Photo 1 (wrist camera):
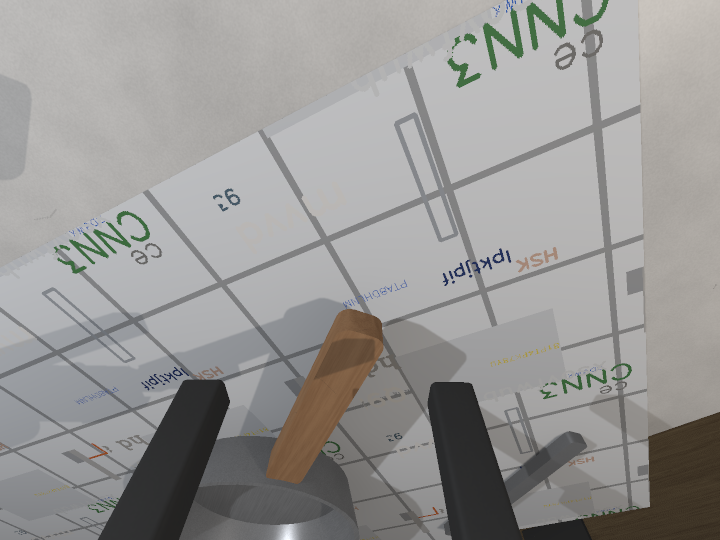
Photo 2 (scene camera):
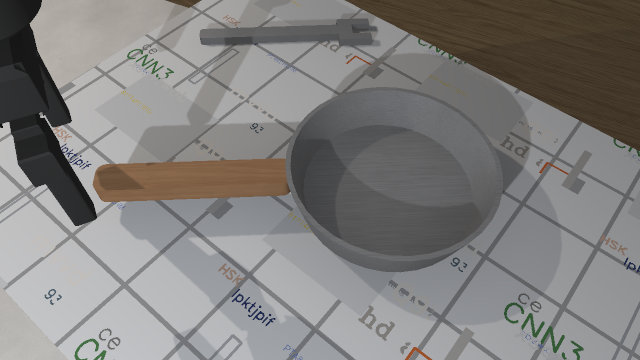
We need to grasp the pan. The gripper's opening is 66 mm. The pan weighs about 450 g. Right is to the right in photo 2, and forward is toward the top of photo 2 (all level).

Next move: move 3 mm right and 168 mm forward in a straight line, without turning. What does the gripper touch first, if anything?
Nothing
